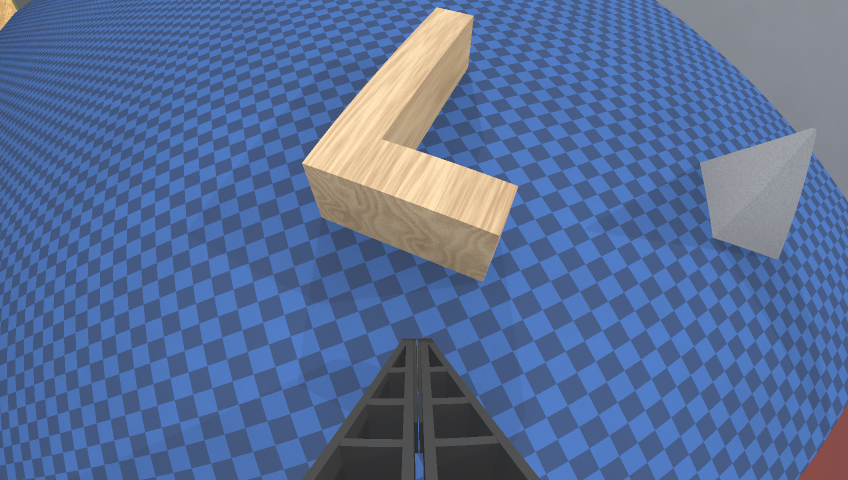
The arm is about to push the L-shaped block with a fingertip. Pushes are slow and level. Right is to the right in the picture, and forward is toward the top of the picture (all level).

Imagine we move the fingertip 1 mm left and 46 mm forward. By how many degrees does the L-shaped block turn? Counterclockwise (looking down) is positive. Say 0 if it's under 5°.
0

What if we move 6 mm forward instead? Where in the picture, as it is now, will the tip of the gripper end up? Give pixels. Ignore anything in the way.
(417, 335)

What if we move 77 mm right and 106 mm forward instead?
(585, 113)

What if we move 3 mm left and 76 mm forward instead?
(411, 155)

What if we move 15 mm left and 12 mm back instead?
(366, 392)

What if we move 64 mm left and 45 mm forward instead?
(244, 223)

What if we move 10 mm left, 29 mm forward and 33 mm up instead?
(379, 209)
